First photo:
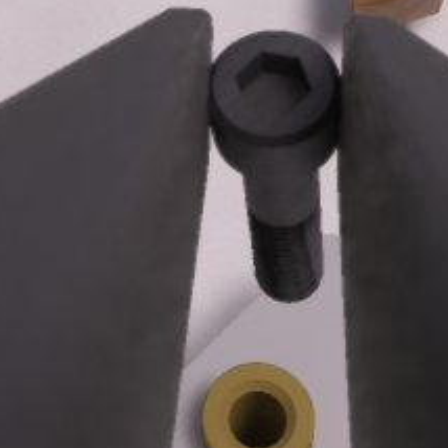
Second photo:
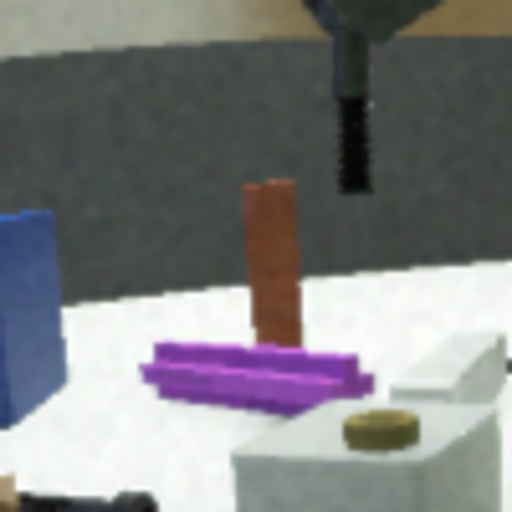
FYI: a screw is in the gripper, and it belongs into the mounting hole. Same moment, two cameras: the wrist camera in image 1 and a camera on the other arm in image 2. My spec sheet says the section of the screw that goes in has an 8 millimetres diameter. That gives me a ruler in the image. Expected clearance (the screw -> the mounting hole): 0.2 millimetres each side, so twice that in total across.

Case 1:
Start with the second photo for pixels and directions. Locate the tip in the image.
(355, 193)
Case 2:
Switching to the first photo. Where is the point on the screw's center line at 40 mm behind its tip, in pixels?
(274, 99)
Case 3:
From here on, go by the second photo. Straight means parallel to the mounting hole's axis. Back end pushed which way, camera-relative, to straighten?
Away from the camera.
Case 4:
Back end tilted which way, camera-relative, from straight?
Toward the camera.
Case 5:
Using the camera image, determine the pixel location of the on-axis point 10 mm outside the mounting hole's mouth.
(378, 372)
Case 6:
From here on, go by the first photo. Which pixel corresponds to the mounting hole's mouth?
(257, 417)
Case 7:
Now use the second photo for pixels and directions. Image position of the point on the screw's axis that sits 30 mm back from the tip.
(350, 53)
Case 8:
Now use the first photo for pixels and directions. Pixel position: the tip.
(289, 272)
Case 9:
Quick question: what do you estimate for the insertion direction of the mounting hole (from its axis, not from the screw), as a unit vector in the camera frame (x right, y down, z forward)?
[0.05, 0.56, 0.83]
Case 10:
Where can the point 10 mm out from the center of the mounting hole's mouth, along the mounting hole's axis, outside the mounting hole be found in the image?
(258, 394)
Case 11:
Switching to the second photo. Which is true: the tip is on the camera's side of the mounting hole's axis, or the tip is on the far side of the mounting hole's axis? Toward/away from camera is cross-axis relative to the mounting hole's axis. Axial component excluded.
far side
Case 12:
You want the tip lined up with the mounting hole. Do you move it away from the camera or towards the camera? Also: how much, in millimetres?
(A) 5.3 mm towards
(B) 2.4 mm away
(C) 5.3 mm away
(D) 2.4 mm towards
D
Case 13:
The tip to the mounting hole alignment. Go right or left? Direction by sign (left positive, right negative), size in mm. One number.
-2.6
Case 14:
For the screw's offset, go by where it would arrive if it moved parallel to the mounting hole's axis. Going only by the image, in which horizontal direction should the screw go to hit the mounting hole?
Rightward
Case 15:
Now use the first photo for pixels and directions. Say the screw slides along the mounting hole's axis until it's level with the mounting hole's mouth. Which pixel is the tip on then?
(279, 405)
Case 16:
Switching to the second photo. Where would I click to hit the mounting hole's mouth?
(380, 417)
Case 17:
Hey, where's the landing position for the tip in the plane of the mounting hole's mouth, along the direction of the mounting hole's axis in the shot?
(368, 415)
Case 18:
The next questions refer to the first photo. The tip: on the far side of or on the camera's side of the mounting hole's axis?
far side
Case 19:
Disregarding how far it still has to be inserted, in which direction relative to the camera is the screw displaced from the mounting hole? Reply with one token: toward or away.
away
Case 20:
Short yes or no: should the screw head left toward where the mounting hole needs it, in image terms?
Yes
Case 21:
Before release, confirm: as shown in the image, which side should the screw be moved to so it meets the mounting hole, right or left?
Left
